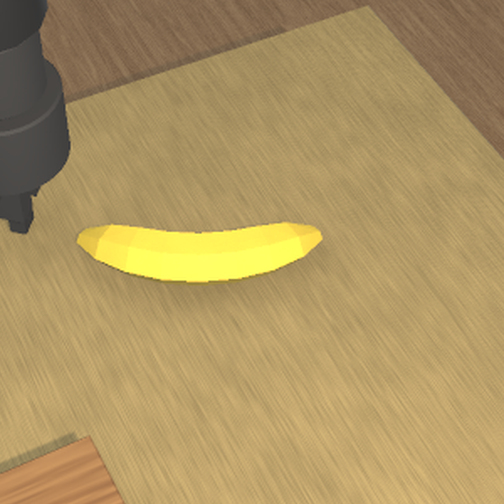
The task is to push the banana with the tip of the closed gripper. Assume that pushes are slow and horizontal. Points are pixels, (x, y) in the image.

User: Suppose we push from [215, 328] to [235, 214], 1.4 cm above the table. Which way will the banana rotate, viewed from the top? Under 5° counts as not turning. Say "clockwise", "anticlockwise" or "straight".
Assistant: anticlockwise
